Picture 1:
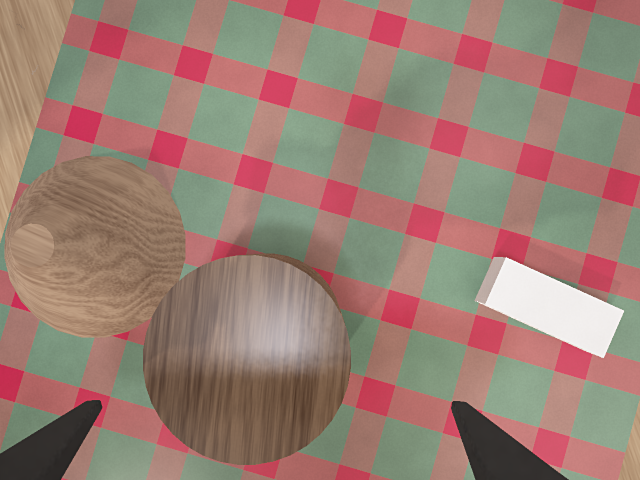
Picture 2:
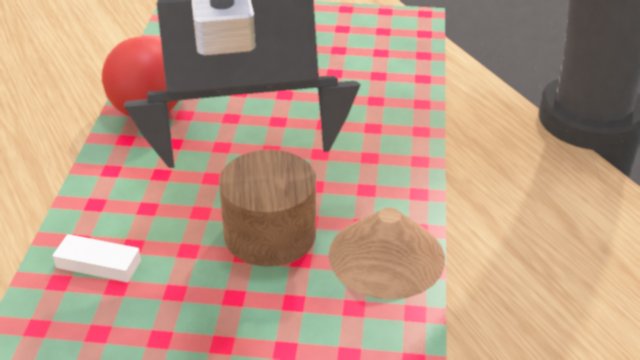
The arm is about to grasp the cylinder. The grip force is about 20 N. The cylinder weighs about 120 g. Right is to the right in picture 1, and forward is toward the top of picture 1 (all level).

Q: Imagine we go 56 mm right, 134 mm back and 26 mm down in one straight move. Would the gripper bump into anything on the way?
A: No.
